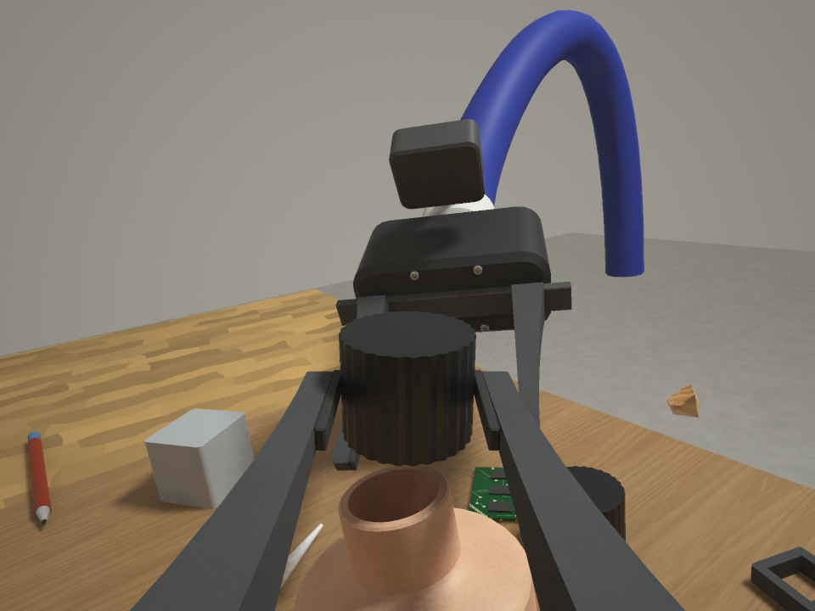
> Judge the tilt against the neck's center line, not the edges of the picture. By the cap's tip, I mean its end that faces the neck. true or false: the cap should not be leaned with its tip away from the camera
true

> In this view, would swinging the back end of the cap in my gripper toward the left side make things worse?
No

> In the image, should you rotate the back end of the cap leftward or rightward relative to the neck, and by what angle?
Leftward, 10°

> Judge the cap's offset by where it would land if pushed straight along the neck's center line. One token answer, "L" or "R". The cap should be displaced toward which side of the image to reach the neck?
L

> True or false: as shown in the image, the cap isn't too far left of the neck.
True

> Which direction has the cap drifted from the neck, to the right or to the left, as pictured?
It has drifted to the right.

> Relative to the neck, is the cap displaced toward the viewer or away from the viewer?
Away from the viewer

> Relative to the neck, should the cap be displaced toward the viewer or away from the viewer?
Toward the viewer
